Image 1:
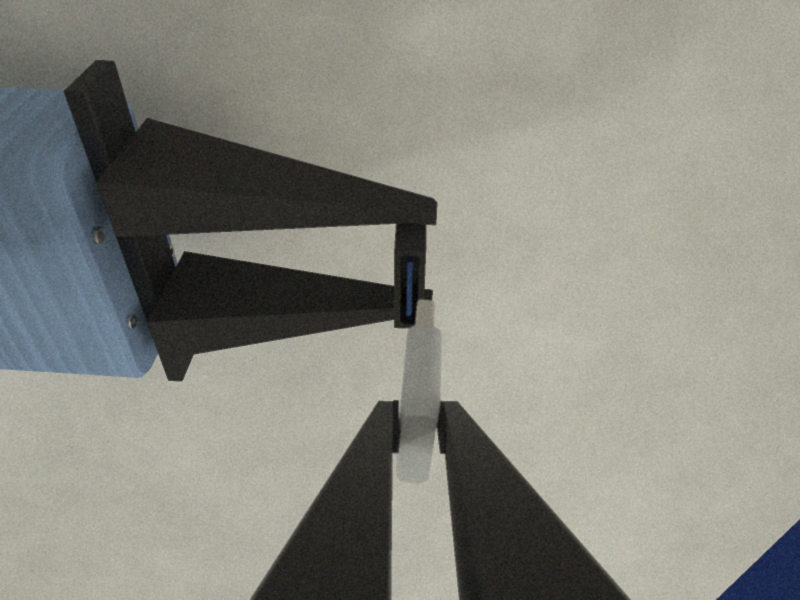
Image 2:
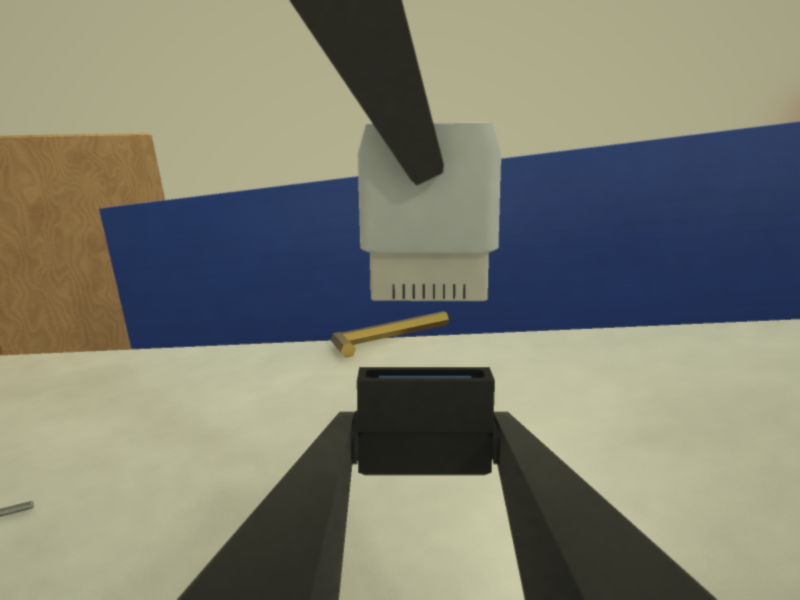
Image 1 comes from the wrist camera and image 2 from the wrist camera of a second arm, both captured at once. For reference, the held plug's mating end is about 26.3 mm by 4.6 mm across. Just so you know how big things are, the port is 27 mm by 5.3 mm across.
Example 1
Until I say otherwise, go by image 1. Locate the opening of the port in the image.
[409, 291]

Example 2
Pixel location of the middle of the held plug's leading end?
[422, 334]

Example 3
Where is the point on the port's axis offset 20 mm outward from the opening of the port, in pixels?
[407, 340]

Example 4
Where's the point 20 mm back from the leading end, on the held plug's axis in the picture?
[419, 390]

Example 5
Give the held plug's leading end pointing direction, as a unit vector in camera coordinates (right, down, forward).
[0.07, -0.66, 0.74]

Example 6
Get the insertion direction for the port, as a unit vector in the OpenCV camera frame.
[0.03, -0.68, 0.74]

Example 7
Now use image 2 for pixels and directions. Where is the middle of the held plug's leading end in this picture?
[428, 298]

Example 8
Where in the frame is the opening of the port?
[425, 373]

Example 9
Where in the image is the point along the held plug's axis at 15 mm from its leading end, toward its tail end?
[428, 233]

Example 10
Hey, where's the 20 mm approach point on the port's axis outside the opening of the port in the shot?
[425, 288]

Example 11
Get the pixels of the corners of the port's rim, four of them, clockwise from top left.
[366, 369], [482, 369], [485, 377], [365, 377]

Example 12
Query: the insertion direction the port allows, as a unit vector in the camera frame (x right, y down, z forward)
[0.00, 0.97, 0.24]

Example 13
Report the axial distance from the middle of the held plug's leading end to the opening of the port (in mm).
16.7

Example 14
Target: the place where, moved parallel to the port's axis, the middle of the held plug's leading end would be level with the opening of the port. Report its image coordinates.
[428, 367]

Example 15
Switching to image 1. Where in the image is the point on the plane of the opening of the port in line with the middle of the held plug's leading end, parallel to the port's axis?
[423, 294]

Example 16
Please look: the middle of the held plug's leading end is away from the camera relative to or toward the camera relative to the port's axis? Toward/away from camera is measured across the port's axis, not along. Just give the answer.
away

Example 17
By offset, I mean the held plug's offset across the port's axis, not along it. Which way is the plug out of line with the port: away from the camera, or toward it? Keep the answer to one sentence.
It is out of line away from the camera.

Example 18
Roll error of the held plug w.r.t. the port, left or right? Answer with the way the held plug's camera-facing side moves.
right

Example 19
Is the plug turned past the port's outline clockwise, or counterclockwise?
clockwise

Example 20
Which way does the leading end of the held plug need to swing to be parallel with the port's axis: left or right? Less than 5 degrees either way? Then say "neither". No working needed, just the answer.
neither

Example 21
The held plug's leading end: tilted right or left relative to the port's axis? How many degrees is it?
2 degrees right

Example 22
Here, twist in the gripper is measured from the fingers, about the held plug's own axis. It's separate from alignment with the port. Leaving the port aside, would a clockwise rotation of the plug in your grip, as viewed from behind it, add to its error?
Yes

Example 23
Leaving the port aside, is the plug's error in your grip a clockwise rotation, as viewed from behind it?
Yes
